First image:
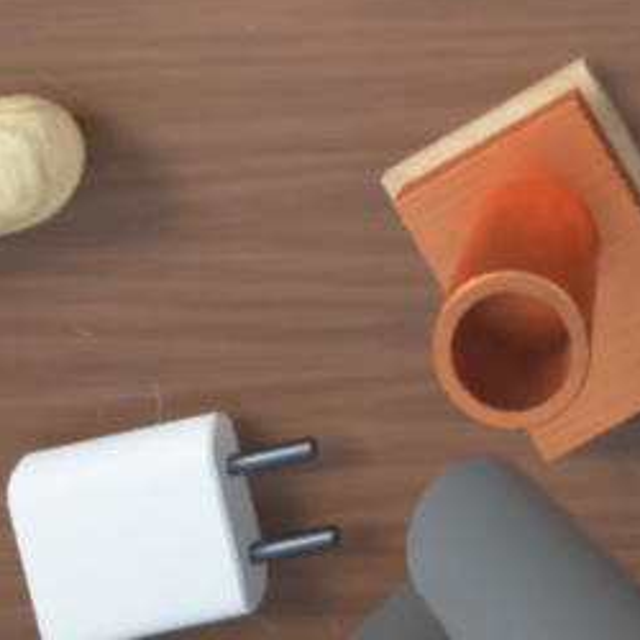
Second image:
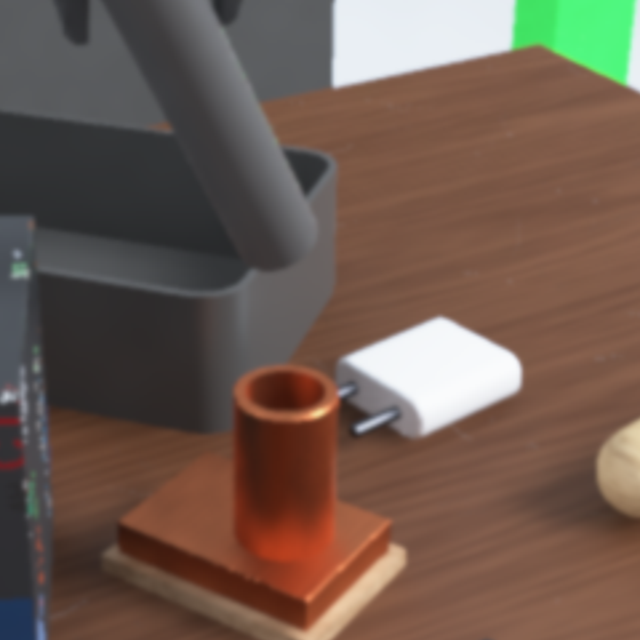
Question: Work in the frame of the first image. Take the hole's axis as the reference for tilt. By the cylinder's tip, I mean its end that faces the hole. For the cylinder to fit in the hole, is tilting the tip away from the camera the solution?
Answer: No

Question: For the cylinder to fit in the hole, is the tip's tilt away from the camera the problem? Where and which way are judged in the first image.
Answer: Yes

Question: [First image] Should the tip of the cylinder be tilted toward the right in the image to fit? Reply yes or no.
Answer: yes

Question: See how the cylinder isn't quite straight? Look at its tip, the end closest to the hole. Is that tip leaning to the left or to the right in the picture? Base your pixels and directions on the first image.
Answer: Left

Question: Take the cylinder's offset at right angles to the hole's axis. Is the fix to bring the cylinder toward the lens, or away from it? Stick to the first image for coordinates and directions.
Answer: Toward the lens, 6 mm.

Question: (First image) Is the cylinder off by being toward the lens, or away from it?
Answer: Away from the lens, 6 mm.

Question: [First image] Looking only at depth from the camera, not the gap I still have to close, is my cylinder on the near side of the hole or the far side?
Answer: It's on the far side.
